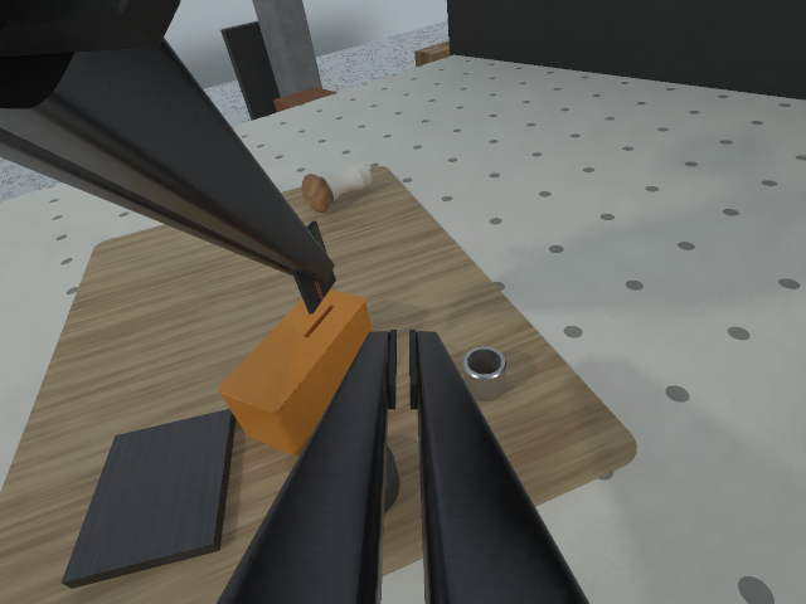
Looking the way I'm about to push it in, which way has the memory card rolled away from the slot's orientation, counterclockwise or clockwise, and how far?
Counterclockwise, 8°.
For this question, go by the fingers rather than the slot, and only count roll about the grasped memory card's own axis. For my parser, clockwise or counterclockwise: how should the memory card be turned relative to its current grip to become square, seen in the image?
clockwise
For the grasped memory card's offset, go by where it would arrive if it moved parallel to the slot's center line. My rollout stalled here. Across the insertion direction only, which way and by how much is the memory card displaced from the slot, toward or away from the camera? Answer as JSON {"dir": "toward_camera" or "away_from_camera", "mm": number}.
{"dir": "toward_camera", "mm": 13.8}
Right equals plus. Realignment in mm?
-5.1 mm
